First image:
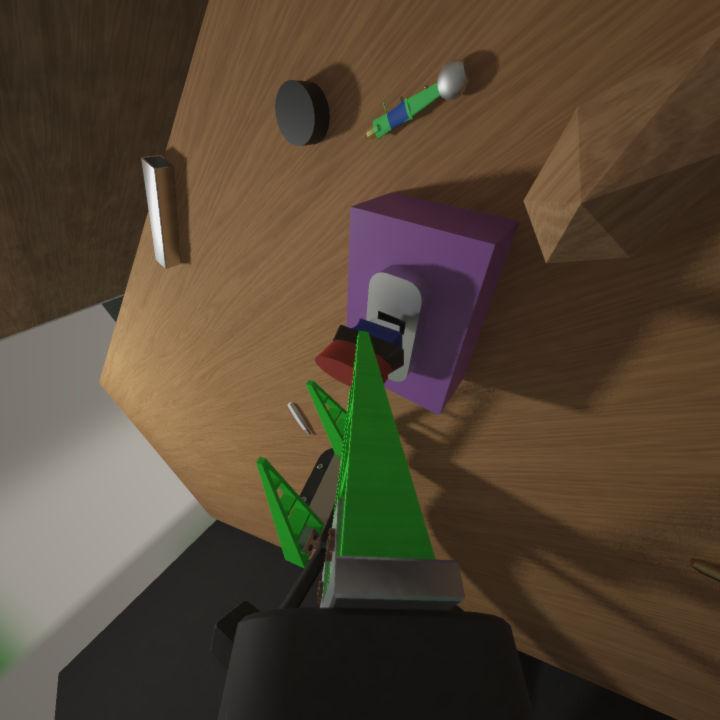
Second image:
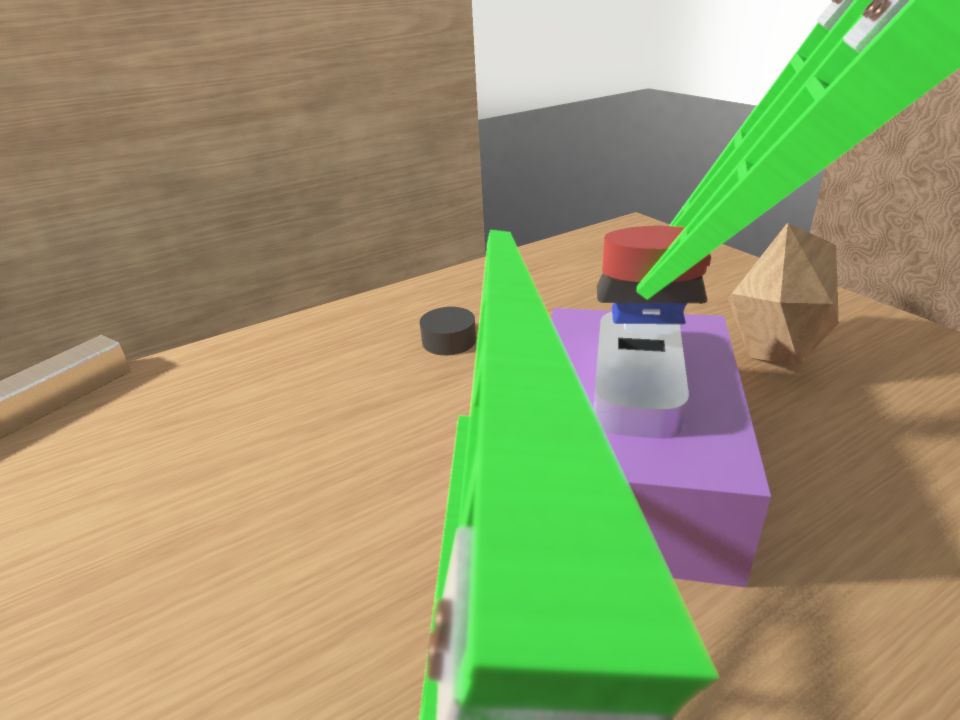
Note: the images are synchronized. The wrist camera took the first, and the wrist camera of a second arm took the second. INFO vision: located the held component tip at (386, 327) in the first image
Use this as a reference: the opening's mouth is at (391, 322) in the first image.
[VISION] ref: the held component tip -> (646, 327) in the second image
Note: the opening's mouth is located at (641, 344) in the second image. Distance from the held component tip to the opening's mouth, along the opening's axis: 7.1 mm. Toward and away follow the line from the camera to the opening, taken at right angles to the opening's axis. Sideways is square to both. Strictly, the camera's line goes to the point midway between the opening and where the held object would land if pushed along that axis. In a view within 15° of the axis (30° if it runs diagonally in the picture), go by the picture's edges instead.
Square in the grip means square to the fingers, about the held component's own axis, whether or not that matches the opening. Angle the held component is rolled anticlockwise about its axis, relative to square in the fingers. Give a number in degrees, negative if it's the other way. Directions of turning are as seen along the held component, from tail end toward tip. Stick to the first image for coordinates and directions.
10
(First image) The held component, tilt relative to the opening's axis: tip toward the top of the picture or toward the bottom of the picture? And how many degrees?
up, 5°
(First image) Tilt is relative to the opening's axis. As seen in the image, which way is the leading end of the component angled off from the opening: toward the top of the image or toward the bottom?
top
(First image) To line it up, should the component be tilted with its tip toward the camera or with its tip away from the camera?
Tilt it 7° with its tip away from the camera.
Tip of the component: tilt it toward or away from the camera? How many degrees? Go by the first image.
Away, 7°
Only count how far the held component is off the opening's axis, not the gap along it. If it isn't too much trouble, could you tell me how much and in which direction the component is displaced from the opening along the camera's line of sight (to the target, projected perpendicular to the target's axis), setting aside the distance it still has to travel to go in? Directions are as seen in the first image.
1.9 mm toward the camera
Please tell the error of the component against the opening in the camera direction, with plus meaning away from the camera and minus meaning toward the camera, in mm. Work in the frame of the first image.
-1.9 mm
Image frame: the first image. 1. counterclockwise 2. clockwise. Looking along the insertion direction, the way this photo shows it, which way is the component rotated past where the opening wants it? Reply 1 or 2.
1
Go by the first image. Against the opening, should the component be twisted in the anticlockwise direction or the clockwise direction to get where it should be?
clockwise
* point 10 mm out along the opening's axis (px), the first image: (381, 330)
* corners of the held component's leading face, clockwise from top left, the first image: (374, 317), (399, 326), (399, 336), (374, 328)
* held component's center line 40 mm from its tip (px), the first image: (344, 373)
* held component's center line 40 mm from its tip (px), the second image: (657, 237)
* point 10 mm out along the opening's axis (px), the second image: (643, 322)
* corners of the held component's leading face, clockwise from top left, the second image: (624, 321), (666, 321), (668, 333), (625, 333)
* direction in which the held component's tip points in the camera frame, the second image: [0.07, 0.75, 0.65]
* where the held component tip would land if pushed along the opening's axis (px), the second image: (644, 342)
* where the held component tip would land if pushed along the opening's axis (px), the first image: (393, 321)
